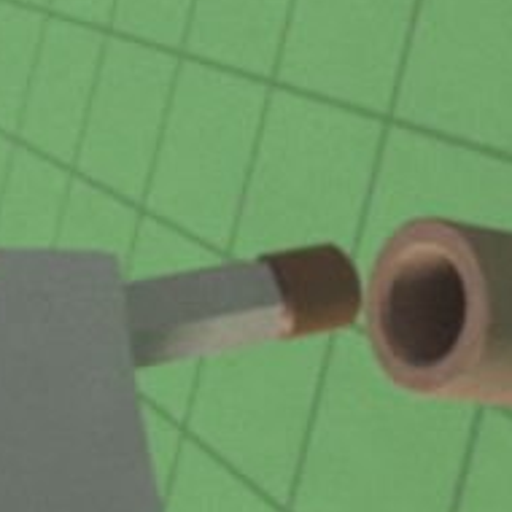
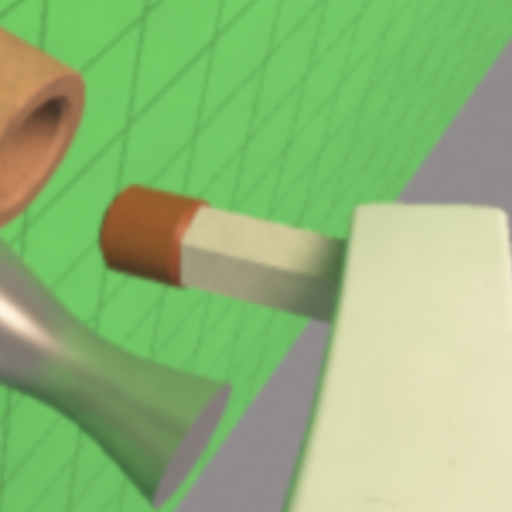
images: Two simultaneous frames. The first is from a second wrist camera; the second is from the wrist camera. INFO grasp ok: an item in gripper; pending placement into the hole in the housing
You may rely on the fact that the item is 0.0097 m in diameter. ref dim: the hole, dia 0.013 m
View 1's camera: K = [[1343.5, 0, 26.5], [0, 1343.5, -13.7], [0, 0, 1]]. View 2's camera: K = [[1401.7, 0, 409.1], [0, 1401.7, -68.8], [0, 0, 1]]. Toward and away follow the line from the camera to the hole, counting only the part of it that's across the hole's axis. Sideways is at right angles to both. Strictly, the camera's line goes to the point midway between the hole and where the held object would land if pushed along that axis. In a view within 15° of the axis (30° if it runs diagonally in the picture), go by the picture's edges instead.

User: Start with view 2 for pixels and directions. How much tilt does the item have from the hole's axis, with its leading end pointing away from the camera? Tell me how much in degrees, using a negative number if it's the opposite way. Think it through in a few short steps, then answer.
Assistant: If it were straight, the item would be seen about 73° from end-on
It's seen about 61° from end-on
Its rear end leans 73 - 61 = 12° toward the camera, so its leading end points away from the camera
=> 12
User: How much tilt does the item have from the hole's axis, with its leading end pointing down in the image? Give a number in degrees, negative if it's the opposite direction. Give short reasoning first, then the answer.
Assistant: Leading end at [118, 225]
20 mm back along its center line: [281, 266]
If it were straight, that would be at [272, 318]
The difference has a component of 48.8 px up in the image
At about 9.77 px/mm, that's 48.8 / 9.77 = 5.0 mm
Its rear end leans asin(5.0 / 20) = 14° that way, so its leading end points down in the image
=> 14
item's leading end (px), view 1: [343, 283]
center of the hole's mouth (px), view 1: [421, 304]
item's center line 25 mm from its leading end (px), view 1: [142, 322]
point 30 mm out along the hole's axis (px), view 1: [213, 272]
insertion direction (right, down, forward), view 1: [0.88, 0.22, 0.42]
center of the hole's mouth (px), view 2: [30, 153]
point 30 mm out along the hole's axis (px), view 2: [255, 288]
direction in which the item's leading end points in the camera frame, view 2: [-0.93, -0.14, 0.35]
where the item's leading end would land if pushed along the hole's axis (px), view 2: [22, 167]
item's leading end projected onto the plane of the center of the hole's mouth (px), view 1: [431, 297]
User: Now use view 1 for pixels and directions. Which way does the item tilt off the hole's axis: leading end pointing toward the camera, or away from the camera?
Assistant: toward
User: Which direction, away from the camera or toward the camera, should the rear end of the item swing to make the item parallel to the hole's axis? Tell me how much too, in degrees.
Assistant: toward, 9°
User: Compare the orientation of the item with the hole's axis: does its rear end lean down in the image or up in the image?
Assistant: down
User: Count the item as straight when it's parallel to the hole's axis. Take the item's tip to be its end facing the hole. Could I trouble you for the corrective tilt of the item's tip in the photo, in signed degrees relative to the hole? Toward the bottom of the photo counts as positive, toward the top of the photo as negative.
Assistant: +17°
